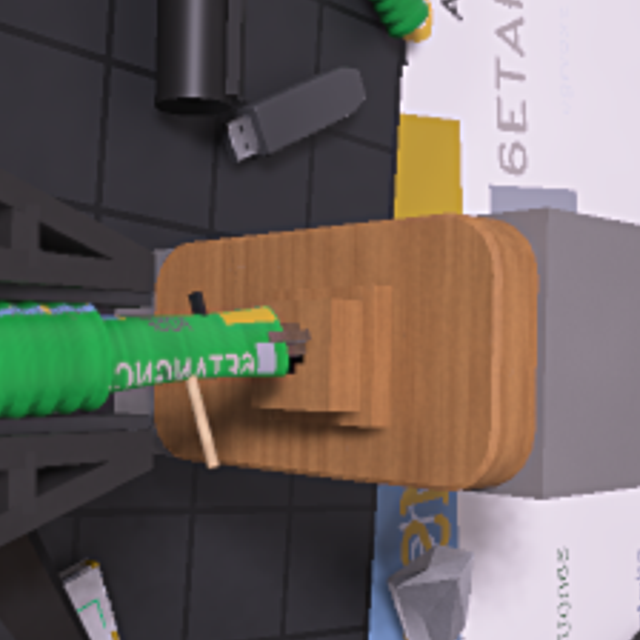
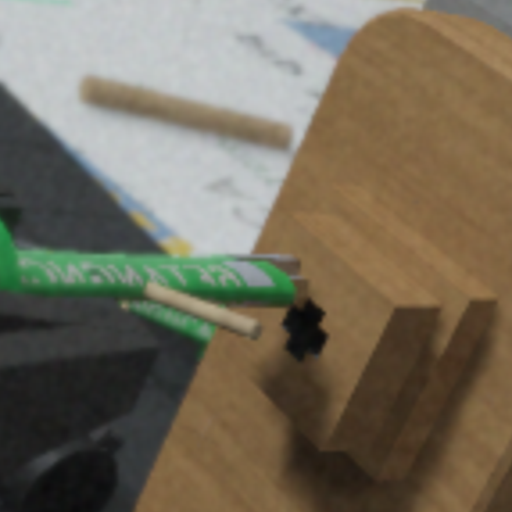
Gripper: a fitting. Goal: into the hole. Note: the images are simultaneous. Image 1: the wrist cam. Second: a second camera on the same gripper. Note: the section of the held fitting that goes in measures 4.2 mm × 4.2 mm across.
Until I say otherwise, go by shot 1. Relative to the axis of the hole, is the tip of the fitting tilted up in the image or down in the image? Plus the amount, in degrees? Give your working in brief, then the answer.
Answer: Tip at [299, 339]
30 mm back along its center line: [120, 352]
If it were straight, that would be at [112, 332]
The difference has a component of 19.5 px down in the image
At about 9.01 px/mm, that's 19.5 / 9.01 = 2.2 mm
Its rear end leans asin(2.2 / 30) = 4° that way, so its tip points up in the image
Final answer: Up, 4°
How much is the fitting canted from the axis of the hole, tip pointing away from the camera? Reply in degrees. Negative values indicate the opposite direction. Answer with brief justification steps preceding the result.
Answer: Tip at [299, 339]
30 mm back along its center line: [120, 352]
If it were straight, that would be at [112, 332]
The difference has a component of 7.8 px closer to the camera
At about 5.38 px/mm, that's 7.8 / 5.38 = 1.4 mm
Its rear end leans asin(1.4 / 30) = 3° that way, so its tip points farther from the camera
Final answer: 3
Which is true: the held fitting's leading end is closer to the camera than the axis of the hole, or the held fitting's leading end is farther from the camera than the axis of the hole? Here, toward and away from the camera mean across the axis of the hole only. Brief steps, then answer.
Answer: Shot 1: tip at [299, 339], hole at [289, 355]
Shot 2: tip at [290, 281], hole at [304, 330]
Let g be the gap along the axis, d the offset away from shot 1's camera, and s the offset downward in shot 1
s ≈ -2.1 mm
In shot 1 it looks -1.2 mm out along the axis: 0.7 g + 0.72 d + 0.01 s = -1.2
In shot 2 it looks -4.1 mm across the axis (down is positive): 0.82 d + 0.58 s = -4.1
Solving: g = 1.9 mm, d = -3.5 mm
Final answer: Closer
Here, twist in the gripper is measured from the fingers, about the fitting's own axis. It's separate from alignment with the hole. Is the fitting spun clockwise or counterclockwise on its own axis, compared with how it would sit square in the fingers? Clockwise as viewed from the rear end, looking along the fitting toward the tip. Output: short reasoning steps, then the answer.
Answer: Across its tip, its midline runs from [295, 324] to [303, 354]
Square in the fingers, that would run from [298, 323] to [299, 355]
So it's rolled about 18° counterclockwise
Final answer: Counterclockwise
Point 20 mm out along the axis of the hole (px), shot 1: [174, 352]
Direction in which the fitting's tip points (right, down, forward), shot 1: [0.73, -0.07, 0.68]
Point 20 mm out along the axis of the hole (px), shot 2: [122, 332]
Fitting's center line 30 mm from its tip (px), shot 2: [20, 276]
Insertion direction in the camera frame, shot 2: [0.76, 0.00, 0.64]
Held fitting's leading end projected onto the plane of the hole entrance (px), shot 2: [306, 282]
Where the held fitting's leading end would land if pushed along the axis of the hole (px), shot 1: [309, 339]
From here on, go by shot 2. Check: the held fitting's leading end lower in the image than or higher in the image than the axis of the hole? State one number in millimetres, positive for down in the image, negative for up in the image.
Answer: -4.1
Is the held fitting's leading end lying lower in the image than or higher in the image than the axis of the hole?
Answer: Higher
